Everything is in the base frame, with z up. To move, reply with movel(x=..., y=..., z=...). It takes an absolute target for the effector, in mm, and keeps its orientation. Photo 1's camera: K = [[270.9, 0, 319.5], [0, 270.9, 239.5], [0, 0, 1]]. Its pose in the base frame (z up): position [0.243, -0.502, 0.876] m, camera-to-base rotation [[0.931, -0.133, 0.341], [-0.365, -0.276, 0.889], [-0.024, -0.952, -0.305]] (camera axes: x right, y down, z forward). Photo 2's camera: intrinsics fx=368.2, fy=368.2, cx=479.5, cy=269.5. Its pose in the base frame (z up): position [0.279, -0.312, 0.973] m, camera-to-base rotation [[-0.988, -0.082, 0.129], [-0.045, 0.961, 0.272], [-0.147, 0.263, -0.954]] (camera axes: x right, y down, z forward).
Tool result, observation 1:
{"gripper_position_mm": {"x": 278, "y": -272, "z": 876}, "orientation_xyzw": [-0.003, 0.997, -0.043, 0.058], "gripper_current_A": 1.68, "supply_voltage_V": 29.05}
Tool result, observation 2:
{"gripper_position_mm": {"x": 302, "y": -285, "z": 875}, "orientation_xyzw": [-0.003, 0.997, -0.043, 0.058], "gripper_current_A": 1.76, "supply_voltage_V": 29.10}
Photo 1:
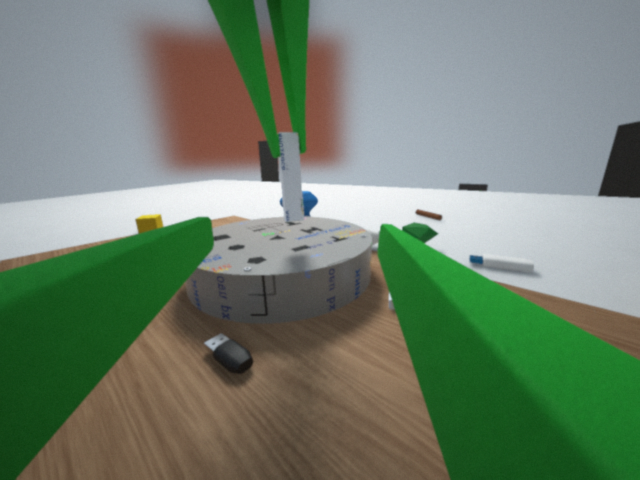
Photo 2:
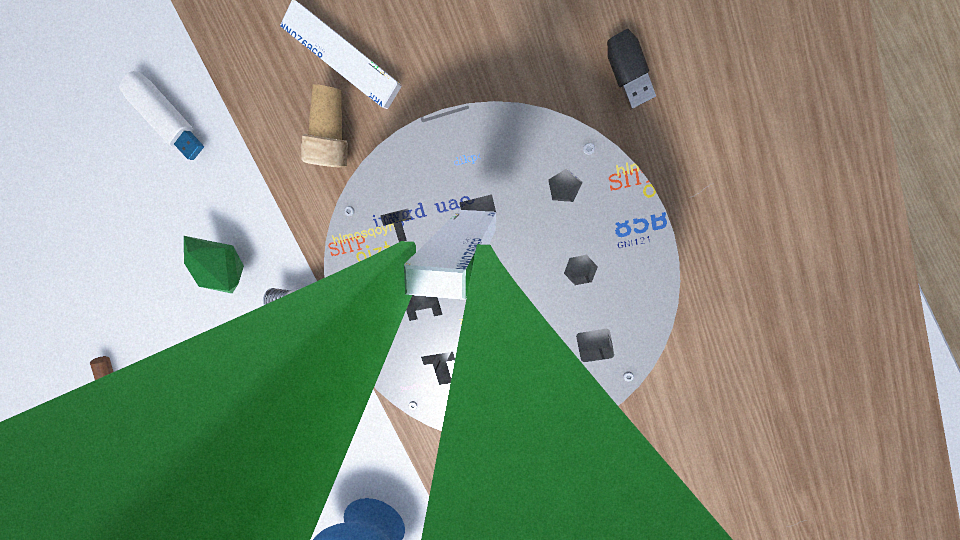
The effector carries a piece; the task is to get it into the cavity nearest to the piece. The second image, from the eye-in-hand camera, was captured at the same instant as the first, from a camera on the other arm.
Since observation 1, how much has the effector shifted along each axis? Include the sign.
{"x": 24, "y": -13, "z": -1}
